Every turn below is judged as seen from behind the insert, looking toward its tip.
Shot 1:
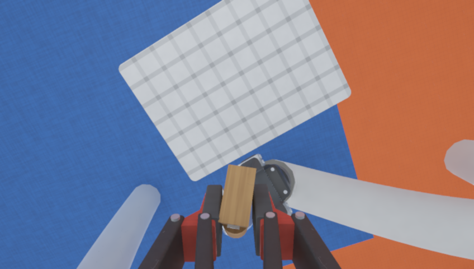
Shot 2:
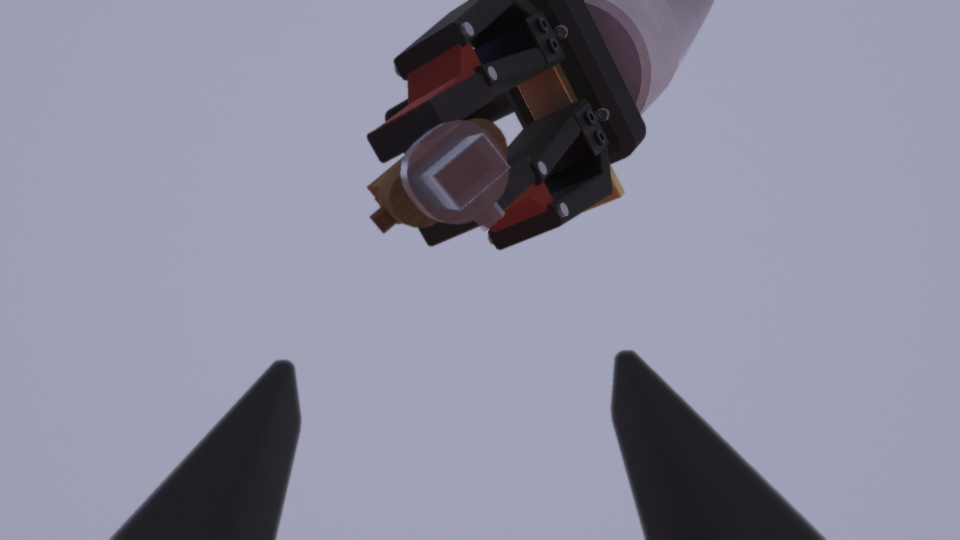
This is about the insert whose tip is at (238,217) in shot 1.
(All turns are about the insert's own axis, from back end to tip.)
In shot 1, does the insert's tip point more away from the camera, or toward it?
away

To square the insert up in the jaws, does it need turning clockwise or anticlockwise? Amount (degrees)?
10° anticlockwise
